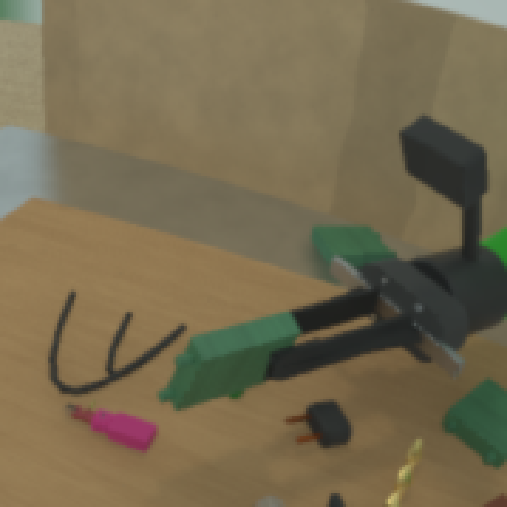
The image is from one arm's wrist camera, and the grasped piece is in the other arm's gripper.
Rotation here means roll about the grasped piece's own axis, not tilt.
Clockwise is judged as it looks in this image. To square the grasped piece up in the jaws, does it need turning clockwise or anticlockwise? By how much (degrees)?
Anticlockwise, 20°
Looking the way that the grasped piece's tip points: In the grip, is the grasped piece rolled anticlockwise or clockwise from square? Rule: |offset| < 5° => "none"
Anticlockwise
